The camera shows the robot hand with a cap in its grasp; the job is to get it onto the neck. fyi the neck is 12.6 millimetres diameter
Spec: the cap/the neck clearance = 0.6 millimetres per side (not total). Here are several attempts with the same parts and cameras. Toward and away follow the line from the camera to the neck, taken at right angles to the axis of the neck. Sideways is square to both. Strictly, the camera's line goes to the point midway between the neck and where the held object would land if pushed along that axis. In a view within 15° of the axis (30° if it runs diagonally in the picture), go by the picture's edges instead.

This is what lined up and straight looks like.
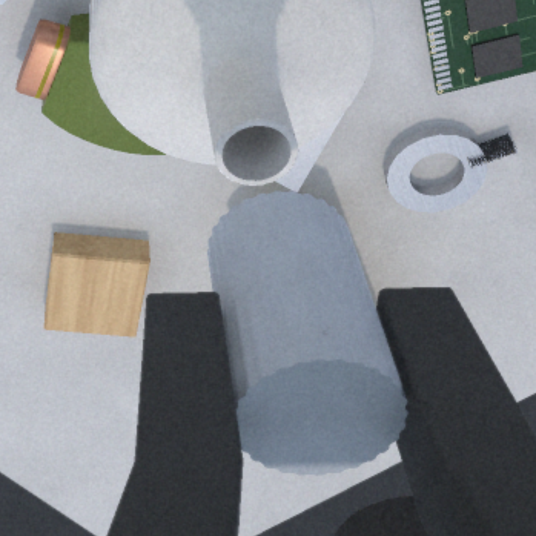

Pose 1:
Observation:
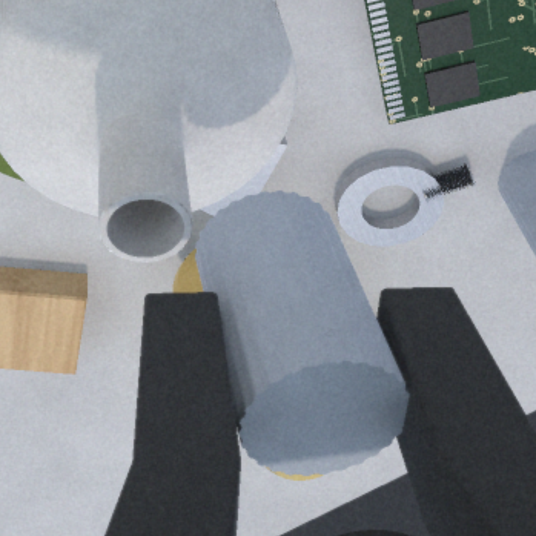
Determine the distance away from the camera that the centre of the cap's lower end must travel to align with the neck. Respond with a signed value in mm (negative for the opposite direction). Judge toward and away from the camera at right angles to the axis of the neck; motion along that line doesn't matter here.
-3.3

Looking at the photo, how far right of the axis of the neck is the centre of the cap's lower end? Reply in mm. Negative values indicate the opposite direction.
15.3

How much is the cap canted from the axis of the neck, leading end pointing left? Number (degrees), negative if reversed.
5
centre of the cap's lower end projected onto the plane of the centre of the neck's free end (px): [262, 234]
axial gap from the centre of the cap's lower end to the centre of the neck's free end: 2.1 mm

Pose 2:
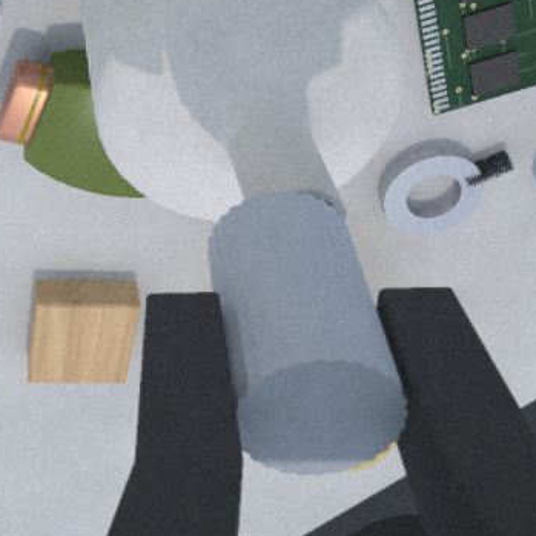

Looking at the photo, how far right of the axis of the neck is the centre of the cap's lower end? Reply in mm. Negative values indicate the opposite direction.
-3.9

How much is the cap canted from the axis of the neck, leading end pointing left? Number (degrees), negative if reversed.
-5

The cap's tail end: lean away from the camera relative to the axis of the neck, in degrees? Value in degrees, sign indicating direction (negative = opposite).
-2
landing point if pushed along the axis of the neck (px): [272, 229]
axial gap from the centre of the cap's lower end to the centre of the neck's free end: 3.2 mm

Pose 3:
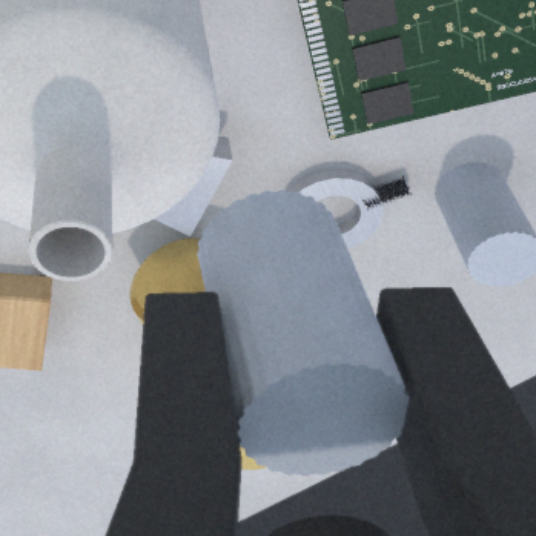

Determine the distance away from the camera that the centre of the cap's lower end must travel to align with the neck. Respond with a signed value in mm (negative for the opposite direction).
10.9

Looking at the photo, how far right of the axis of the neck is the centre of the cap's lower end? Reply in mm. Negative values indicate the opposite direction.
27.5

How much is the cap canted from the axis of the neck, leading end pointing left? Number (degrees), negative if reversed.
4
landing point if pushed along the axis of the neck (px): [255, 184]
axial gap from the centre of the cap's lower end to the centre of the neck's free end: 11.6 mm

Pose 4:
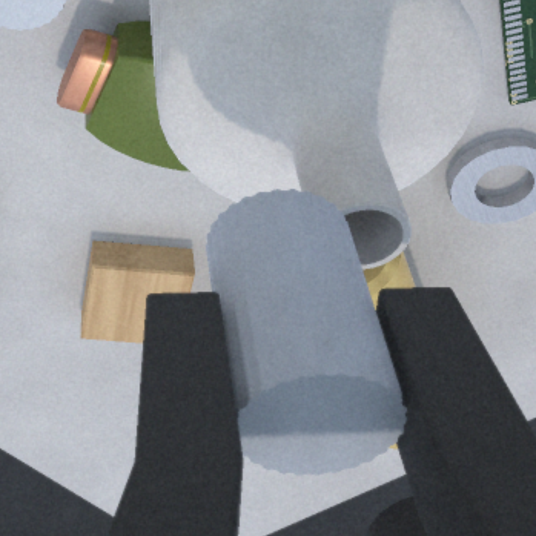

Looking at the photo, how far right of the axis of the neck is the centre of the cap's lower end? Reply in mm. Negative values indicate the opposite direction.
-10.8

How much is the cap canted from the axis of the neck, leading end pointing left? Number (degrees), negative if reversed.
1

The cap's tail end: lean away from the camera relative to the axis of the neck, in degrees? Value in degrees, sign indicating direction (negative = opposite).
1
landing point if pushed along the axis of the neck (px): [276, 238]
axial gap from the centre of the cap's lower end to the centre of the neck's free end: 0.3 mm

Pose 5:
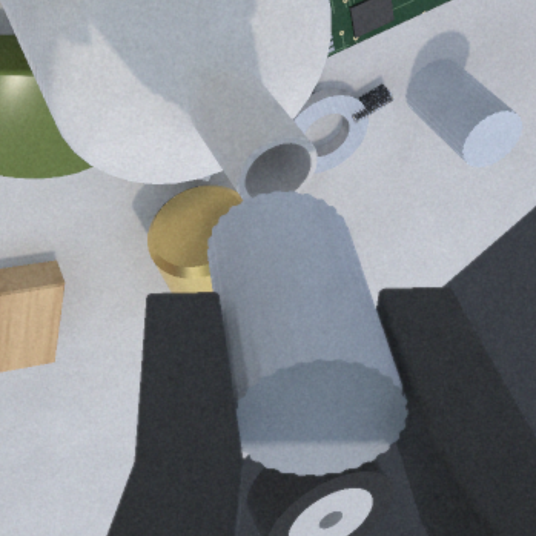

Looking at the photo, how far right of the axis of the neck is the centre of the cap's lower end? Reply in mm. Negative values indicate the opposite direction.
-5.7

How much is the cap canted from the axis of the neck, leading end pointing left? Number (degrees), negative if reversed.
-15

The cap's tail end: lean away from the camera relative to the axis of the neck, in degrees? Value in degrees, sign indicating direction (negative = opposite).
-11
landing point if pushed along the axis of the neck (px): [243, 194]
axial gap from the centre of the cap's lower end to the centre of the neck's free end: 10.3 mm

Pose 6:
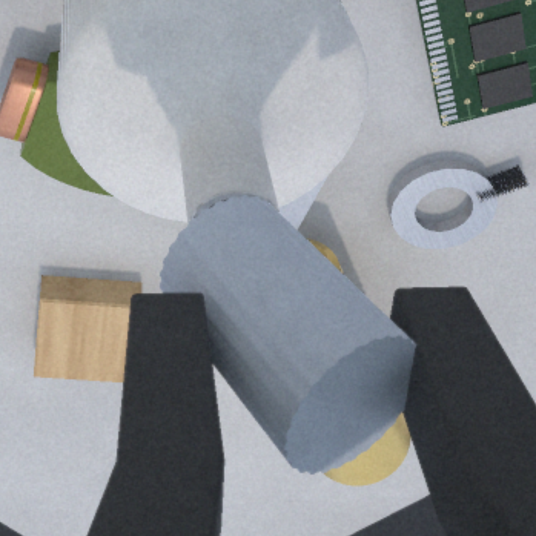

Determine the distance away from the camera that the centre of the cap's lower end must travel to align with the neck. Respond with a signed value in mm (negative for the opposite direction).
0.5

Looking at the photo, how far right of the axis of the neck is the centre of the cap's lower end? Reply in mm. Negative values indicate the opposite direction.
-2.4

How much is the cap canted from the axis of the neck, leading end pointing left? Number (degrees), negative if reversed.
27
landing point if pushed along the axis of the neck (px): [216, 227]
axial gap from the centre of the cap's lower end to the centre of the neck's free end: 5.4 mm

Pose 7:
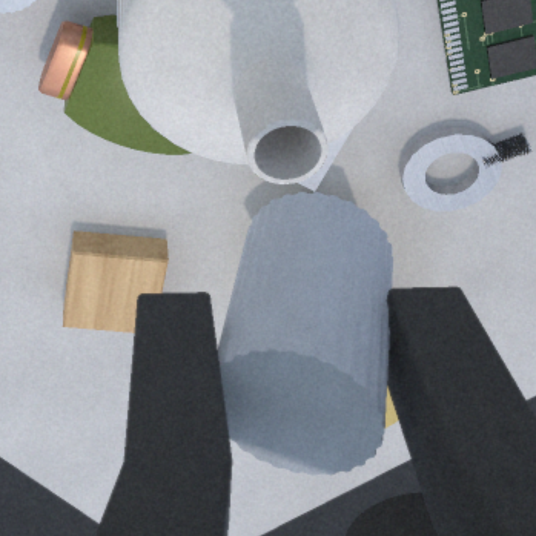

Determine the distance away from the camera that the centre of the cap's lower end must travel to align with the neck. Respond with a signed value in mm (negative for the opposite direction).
2.1

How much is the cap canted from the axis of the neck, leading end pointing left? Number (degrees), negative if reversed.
-17

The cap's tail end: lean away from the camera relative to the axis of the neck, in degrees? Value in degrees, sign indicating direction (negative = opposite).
-6
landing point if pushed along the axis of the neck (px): [287, 142]
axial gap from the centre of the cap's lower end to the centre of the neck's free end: 22.7 mm
